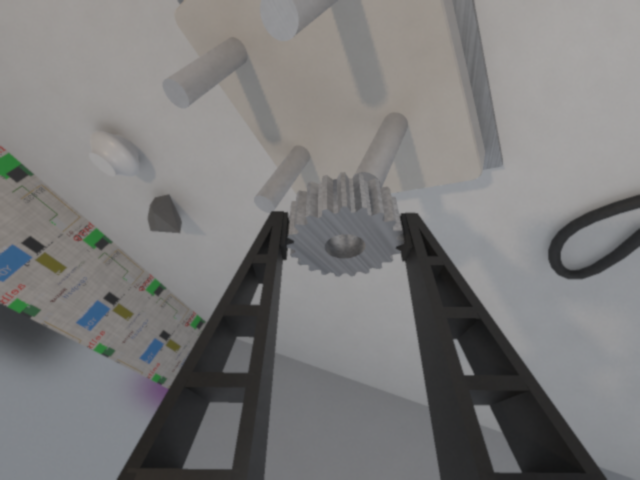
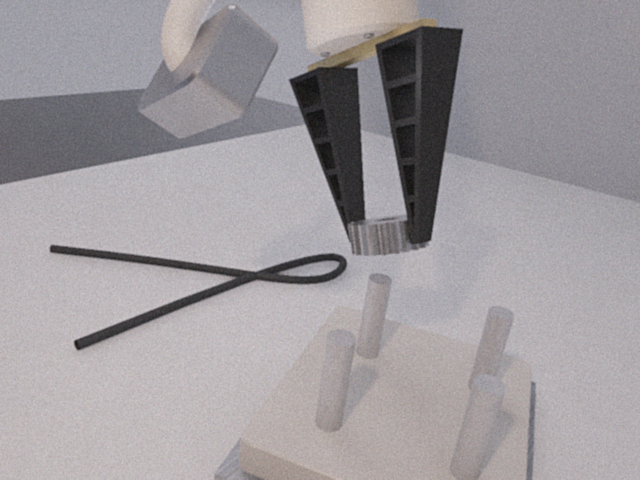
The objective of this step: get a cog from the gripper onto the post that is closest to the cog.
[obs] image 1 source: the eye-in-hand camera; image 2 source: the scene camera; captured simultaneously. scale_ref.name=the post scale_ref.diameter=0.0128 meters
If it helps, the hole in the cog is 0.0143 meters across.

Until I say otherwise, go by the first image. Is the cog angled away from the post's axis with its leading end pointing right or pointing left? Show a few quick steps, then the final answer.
Leading end at x=343, y=214
10 mm back along its center line: x=344, y=234
If it were straight, that would be at x=333, y=233
The difference has a component of 10.2 px right
At about 2.76 px/mm, that's 10.2 / 2.76 = 3.7 mm
Its rear end leans asin(3.7 / 10) = 22° that way, so its leading end points left
Answer: Left
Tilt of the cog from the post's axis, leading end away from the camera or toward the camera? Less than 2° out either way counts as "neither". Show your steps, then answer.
Leading end at x=343, y=214
10 mm back along its center line: x=344, y=234
If it were straight, that would be at x=333, y=233
The difference has a component of 1.7 px toward the camera
At about 1.63 px/mm, that's 1.7 / 1.63 = 1.0 mm
Its rear end leans asin(1.0 / 10) = 6° that way, so its leading end points away from the camera
Answer: Away
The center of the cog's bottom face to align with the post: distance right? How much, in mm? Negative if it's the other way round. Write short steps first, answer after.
Leading end at x=343, y=214, post at x=366, y=184
Gap along the axis ≈ 19.2 mm
Pushed straight on, it lands at x=359, y=182
Its miss has a component of 7.3 px left
Scale that way ≈ 2.4 px/mm
Offset = 7.3 / 2.4 = 3.0 mm
Answer: 3.0
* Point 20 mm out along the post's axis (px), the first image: x=350, y=218
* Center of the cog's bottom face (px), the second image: x=390, y=248
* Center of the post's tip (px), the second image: x=380, y=278
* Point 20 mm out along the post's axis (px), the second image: x=386, y=245
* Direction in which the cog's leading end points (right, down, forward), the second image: [0.13, 0.99, 0.10]
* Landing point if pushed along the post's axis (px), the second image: x=384, y=281
